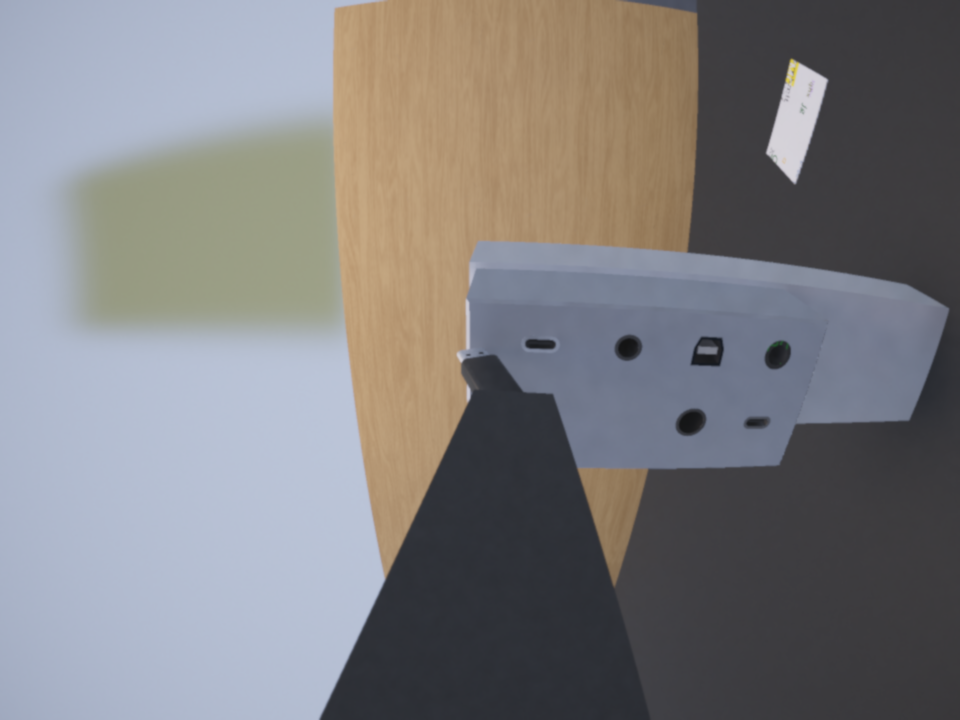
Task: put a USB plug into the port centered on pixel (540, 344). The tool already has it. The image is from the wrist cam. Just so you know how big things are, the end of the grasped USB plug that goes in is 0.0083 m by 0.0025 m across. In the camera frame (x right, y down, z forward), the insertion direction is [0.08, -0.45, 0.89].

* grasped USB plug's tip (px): [470, 352]
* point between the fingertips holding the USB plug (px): [512, 414]
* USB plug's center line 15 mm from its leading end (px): [489, 380]
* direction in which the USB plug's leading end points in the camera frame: [-0.32, -0.49, 0.81]
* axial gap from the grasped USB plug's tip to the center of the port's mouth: 0.17 cm
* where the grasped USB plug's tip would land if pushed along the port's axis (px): [471, 349]
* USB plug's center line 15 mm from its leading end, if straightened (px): [465, 378]
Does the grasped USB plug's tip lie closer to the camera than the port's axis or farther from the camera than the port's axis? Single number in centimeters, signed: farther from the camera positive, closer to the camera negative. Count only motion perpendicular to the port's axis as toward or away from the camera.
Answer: 0.32
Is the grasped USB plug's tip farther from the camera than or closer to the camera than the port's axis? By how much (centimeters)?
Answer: farther, 0.32 cm
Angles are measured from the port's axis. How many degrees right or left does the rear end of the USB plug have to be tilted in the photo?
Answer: 24° left.
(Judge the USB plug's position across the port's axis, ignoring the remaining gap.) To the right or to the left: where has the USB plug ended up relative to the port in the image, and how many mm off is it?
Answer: To the left, 19.3 mm
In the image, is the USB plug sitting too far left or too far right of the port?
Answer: Left
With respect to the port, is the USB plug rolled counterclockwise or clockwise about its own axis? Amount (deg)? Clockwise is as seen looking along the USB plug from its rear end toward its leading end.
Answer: clockwise, 1°
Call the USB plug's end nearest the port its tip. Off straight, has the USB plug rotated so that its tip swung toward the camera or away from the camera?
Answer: Toward the camera
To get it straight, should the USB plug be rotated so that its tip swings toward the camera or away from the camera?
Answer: Away from the camera
